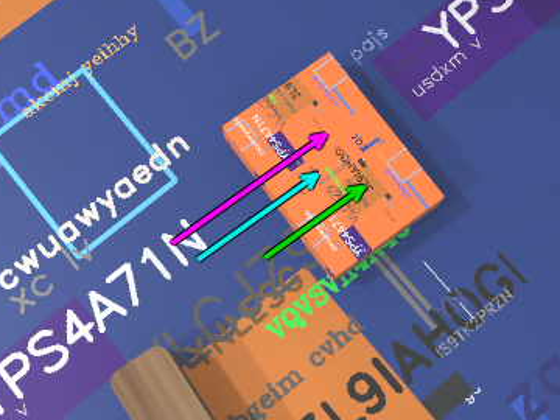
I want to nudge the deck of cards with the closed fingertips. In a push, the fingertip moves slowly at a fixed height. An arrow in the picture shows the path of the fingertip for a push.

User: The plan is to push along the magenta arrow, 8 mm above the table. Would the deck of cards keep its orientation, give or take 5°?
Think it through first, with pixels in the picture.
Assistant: The push goes from (173, 242) to (324, 135).
In the picture, it goes mostly right.
The center of mass is at (331, 166).
The push's line passes above the center of mass.
Pushing right, above the center of mass, turns it clockwise.
Answer: No.
